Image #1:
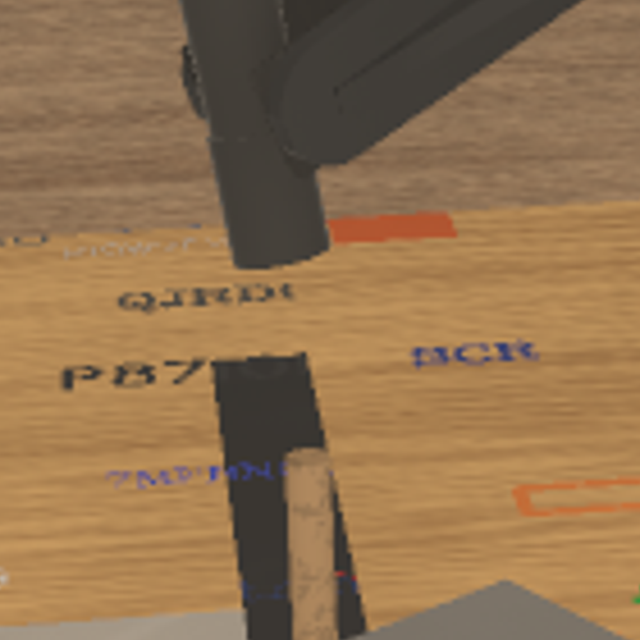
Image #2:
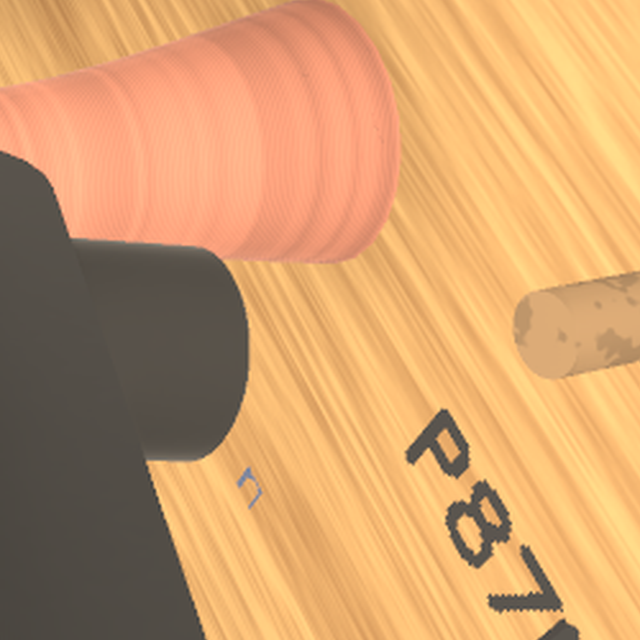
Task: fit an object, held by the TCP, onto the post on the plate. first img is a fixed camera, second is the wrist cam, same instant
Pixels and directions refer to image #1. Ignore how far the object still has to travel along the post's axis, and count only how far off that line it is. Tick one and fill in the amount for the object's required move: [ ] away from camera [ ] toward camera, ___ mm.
Toward camera, 2.8 mm

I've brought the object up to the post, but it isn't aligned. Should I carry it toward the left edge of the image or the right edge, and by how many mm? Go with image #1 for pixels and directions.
The right edge, 2.1 mm

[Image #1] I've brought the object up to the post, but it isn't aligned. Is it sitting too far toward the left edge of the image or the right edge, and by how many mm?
The left edge, 2.1 mm

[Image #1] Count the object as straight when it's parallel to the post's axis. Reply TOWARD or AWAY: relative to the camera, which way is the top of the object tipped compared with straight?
AWAY

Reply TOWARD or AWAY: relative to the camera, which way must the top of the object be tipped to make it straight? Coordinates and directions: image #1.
TOWARD

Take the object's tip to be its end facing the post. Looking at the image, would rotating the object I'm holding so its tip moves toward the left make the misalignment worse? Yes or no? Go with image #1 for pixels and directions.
No
